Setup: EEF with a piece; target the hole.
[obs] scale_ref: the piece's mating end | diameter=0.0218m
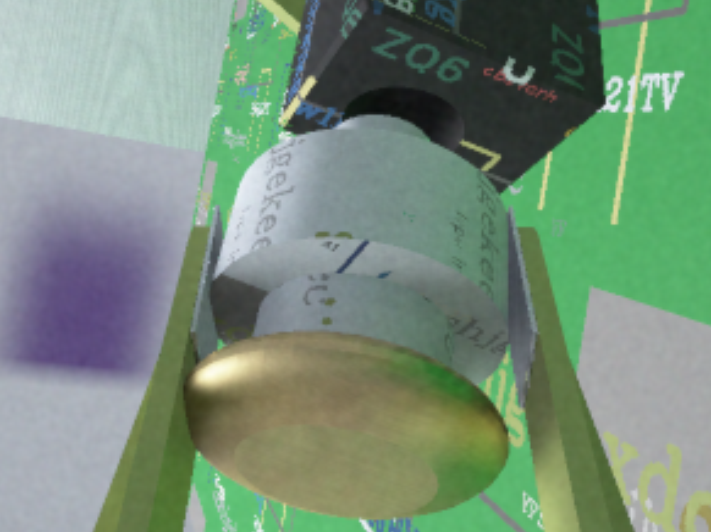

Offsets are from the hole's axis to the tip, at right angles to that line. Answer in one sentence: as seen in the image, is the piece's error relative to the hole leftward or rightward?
Its error is leftward.
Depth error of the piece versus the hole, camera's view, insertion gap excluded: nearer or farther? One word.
nearer
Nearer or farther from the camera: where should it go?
farther
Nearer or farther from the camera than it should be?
nearer
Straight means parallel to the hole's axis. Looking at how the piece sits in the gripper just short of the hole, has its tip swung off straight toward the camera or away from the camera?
Its tip has swung 6° away from the camera.
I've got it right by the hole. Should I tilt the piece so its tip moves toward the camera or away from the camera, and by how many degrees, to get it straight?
Tip toward the camera, 6°
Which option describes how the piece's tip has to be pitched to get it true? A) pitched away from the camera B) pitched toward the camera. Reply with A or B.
B
